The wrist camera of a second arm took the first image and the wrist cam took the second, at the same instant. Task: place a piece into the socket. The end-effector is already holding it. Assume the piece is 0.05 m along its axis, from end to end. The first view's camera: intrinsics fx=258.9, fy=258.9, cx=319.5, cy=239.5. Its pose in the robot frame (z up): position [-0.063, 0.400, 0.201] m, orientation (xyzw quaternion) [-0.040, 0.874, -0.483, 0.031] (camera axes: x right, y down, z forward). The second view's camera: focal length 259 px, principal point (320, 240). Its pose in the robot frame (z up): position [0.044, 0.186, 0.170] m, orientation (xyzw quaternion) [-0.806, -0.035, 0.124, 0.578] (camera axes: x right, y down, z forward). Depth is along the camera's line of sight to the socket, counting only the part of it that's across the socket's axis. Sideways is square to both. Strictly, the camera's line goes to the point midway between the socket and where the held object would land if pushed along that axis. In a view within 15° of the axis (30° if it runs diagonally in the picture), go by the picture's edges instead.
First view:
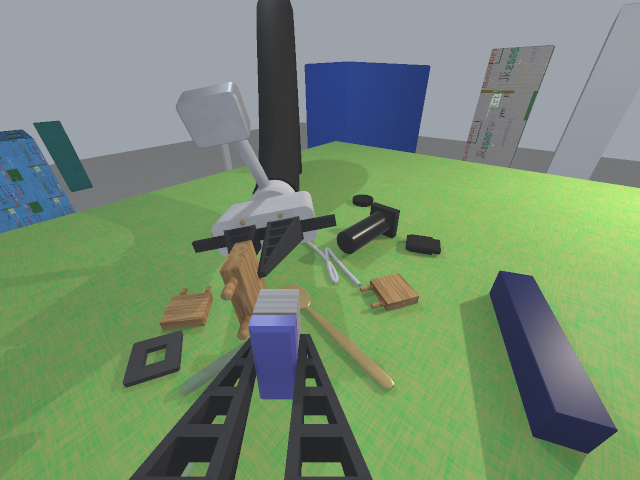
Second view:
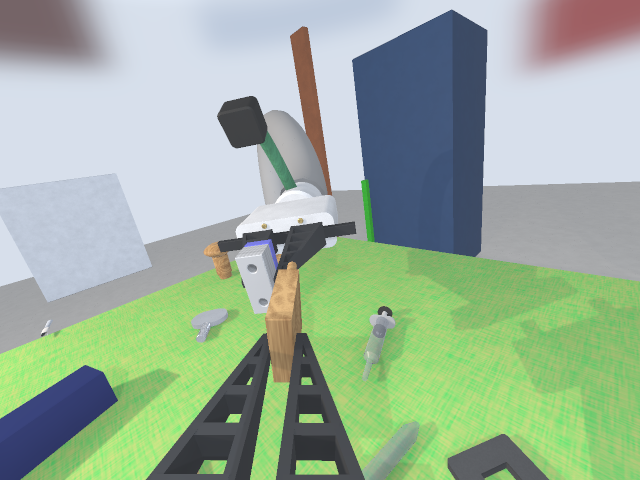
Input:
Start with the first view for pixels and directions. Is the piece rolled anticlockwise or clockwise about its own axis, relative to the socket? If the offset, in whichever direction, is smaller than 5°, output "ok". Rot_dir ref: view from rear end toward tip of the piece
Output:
clockwise

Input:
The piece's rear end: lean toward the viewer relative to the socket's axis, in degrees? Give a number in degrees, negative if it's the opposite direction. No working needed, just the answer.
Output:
-4

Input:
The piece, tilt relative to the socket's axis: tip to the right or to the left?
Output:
right

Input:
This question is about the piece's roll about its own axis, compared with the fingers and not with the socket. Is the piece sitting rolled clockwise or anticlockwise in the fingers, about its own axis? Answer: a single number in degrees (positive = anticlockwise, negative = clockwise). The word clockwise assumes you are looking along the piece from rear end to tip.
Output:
0
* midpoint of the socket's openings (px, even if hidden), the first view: (283, 324)
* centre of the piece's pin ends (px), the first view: (234, 317)
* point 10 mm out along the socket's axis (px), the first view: (285, 310)
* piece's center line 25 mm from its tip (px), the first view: (244, 288)
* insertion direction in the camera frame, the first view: [0.00, 0.44, -0.90]
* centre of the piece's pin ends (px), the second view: (293, 282)
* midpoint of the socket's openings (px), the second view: (257, 286)
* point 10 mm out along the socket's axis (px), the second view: (252, 296)
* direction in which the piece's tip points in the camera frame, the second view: [0.01, -0.45, 0.89]
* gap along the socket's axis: 3.0 mm
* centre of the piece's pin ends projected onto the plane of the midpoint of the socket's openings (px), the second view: (294, 280)
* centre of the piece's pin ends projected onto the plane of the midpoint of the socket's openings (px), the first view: (232, 322)

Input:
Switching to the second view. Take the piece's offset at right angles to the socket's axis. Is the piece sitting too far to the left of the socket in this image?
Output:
No
